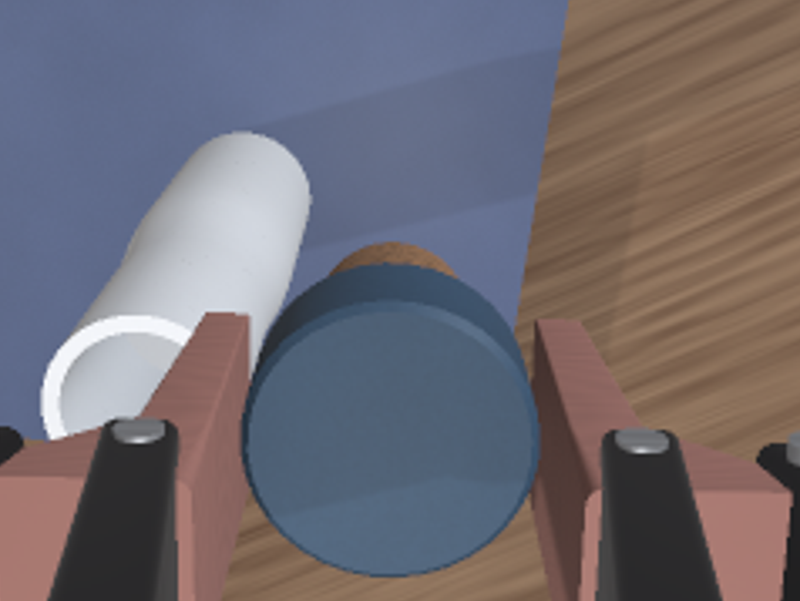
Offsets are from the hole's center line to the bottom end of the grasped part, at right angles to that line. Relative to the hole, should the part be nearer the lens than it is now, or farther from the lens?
Farther

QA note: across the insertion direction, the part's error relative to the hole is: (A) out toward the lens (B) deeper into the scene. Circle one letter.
A

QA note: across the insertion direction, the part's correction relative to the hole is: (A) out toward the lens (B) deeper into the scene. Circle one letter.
B

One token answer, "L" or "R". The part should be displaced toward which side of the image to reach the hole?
L

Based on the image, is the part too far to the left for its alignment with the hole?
No

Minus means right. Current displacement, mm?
-32.4 mm
